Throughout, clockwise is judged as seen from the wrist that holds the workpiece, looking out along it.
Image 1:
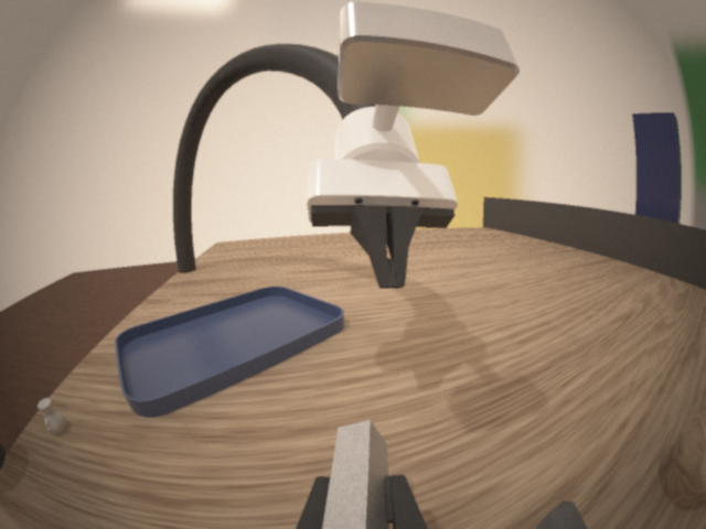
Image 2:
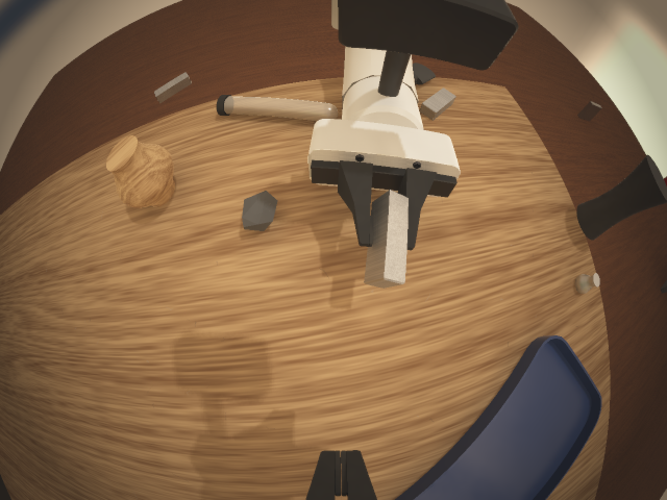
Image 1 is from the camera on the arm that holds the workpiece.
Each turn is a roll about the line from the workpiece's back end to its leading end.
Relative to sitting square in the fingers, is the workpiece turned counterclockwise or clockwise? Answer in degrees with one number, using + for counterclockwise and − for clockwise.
+24
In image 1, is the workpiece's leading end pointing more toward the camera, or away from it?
away
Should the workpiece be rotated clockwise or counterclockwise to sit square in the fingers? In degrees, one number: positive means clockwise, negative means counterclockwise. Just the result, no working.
+24
